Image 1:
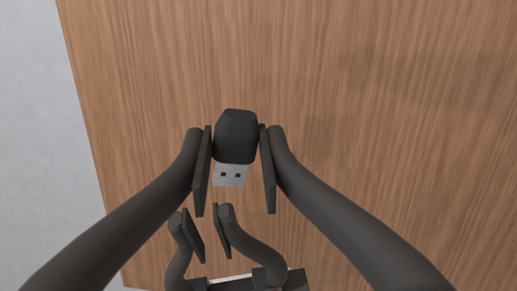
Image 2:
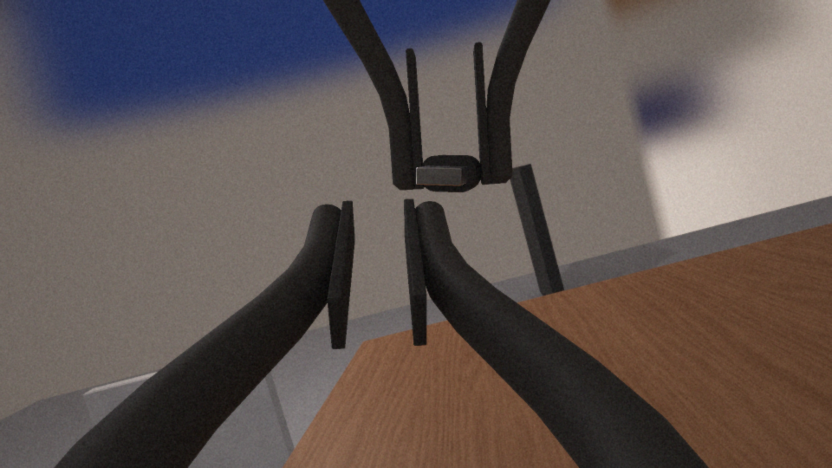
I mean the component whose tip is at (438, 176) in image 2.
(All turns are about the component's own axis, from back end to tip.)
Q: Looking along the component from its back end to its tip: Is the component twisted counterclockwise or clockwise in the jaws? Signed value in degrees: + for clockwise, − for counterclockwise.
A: -5

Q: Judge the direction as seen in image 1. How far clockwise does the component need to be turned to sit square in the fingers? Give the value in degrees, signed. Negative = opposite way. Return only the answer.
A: 5

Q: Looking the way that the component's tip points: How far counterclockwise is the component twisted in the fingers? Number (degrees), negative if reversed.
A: 5
